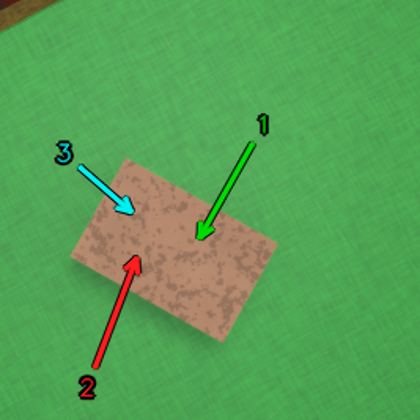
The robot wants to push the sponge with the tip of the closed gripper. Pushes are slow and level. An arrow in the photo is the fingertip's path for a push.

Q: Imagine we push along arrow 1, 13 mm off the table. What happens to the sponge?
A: It slides, and turns clockwise by about 15° (seen from above).
